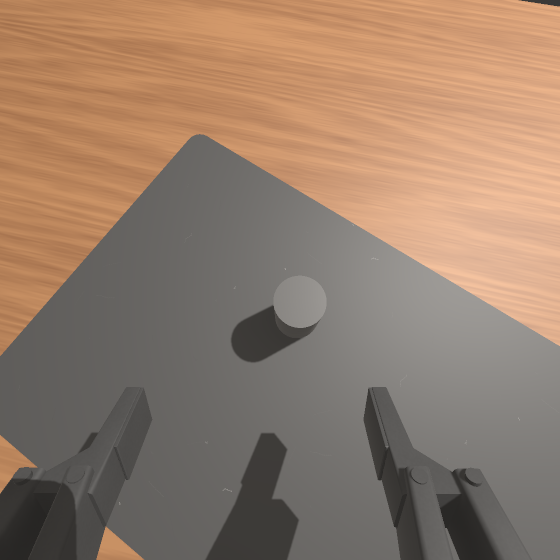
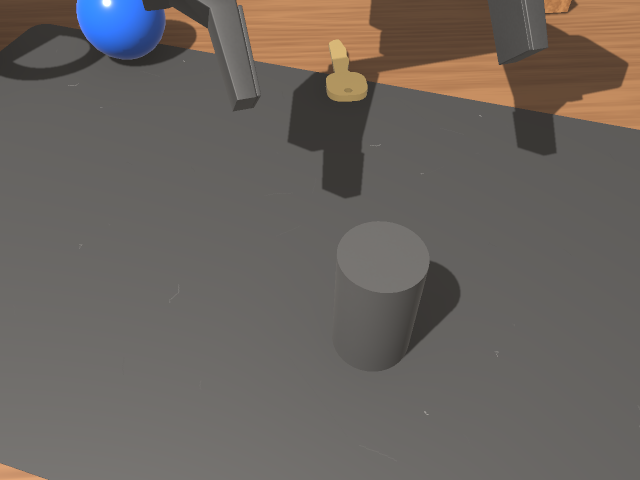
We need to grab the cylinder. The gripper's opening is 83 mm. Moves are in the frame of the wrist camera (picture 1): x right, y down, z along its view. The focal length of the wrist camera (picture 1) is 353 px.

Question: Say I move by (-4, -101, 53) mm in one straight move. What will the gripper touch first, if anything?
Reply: Nothing

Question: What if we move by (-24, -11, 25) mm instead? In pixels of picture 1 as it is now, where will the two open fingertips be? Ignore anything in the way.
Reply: (116, 360) and (299, 360)

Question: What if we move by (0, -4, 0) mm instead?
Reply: (148, 393) and (365, 393)

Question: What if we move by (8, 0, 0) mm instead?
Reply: (168, 403) and (385, 403)
